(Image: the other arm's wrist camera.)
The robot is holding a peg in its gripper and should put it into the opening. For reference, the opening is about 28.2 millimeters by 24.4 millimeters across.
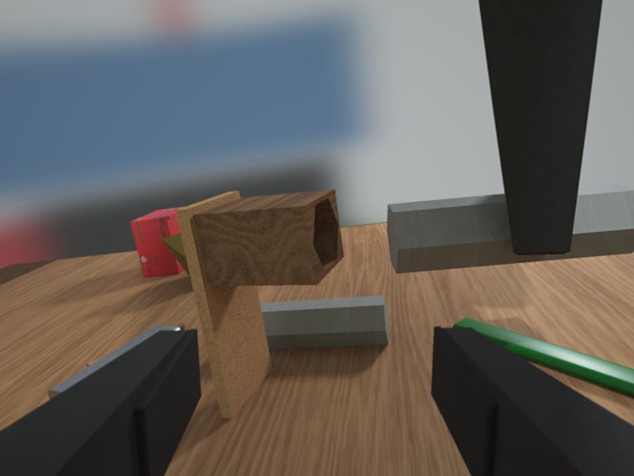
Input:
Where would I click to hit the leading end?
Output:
x=391, y=238
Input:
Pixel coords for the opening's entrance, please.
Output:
x=326, y=233
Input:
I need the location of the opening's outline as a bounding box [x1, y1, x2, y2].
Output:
[313, 198, 338, 270]
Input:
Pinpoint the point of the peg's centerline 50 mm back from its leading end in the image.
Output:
x=541, y=225
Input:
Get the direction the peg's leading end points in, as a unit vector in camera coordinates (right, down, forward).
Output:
[-1.00, 0.09, 0.03]
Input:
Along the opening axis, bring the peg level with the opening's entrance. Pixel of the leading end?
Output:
x=322, y=241
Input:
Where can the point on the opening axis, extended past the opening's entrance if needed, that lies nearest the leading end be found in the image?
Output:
x=394, y=230
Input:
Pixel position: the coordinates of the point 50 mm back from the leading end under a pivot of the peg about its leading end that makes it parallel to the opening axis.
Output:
x=558, y=230
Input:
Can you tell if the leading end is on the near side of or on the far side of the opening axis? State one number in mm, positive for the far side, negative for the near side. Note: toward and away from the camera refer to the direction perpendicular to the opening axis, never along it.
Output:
-4.2
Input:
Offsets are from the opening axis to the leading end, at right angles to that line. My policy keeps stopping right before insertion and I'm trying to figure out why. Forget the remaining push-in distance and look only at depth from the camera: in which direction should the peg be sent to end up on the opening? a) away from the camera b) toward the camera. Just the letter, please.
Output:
a
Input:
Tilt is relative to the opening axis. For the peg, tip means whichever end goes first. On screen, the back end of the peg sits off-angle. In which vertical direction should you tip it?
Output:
Down
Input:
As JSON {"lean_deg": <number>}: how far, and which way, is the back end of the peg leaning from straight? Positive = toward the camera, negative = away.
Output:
{"lean_deg": -20}
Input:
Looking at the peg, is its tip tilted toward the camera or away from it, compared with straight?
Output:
toward
